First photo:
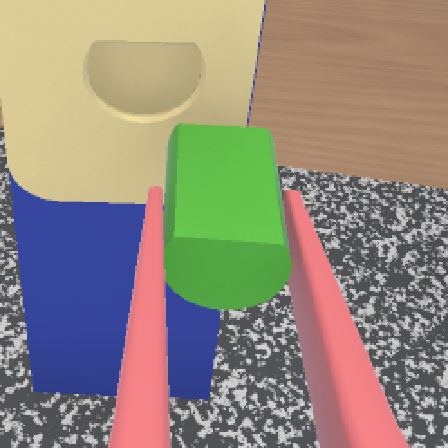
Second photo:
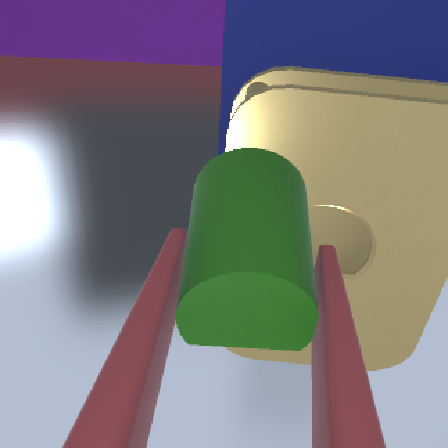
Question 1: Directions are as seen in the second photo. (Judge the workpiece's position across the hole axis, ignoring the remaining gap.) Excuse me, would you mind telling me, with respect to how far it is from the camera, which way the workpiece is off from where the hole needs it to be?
Too near the camera
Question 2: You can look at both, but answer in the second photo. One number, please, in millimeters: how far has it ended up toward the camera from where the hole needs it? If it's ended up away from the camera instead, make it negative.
+18.3 mm
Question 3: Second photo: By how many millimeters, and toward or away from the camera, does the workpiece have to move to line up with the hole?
18.3 mm away from the camera.
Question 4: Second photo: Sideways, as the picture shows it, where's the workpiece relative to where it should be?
Too far left
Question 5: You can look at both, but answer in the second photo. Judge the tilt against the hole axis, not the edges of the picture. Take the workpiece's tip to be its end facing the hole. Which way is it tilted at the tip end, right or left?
left
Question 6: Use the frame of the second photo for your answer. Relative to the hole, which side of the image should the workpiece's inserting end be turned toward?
Right
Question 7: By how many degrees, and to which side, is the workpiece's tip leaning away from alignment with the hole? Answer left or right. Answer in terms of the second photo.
2.8 degrees, left
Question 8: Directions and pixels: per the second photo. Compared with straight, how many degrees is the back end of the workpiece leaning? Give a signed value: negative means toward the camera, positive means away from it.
+2.4°
